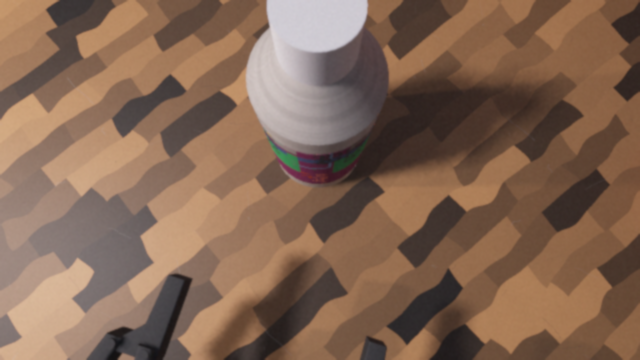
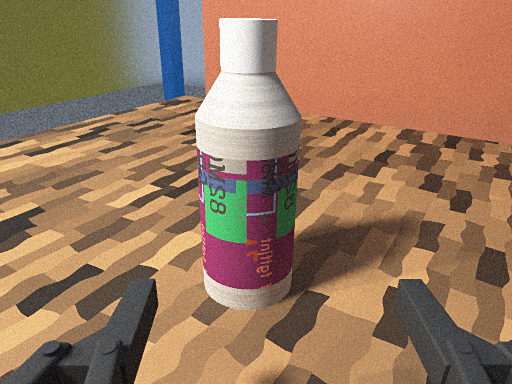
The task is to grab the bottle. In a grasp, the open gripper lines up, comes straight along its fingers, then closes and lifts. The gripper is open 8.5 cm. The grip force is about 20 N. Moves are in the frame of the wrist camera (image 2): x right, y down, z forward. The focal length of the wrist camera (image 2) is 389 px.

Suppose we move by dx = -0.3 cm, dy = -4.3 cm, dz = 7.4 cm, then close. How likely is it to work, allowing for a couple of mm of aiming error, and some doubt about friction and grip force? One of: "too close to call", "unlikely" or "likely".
too close to call
